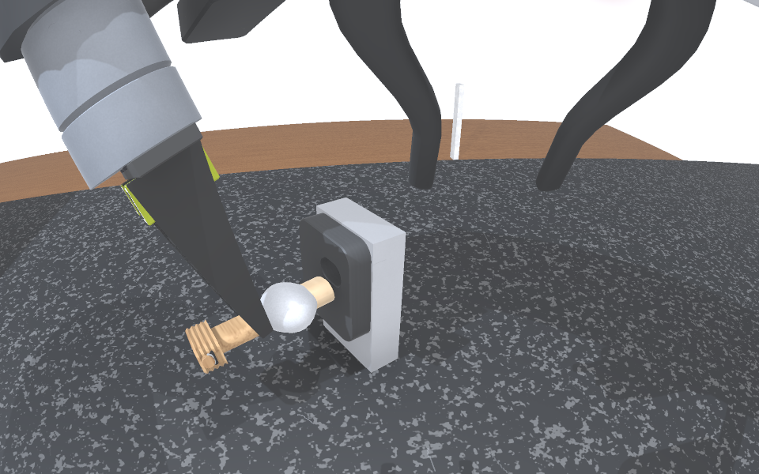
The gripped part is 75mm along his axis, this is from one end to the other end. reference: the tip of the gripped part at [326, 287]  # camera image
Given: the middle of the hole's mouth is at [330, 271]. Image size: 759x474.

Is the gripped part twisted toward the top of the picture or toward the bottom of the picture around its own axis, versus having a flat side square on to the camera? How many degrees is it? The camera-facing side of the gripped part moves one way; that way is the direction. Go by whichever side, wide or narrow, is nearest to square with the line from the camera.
down, 24.2 degrees
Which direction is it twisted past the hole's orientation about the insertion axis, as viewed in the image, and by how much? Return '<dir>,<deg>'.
counterclockwise,16.9
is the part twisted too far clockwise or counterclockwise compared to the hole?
counterclockwise
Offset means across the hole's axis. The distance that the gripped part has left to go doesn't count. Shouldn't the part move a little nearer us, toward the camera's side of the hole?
Yes
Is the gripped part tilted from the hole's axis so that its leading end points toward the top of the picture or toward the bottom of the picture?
up
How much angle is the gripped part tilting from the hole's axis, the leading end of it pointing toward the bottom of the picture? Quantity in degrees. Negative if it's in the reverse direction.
-4.5
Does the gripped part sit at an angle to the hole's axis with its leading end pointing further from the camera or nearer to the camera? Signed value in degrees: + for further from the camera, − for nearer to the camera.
-5.4
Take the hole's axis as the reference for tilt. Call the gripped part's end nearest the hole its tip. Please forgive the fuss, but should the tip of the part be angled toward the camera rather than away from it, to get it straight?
No
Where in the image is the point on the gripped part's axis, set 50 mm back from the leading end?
[239, 329]
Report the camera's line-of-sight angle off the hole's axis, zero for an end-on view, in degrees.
64.9 degrees
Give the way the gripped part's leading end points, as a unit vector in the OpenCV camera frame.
[0.80, -0.37, 0.47]
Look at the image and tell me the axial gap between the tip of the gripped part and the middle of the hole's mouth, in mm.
2 mm
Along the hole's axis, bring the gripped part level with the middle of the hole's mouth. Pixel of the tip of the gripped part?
[329, 286]
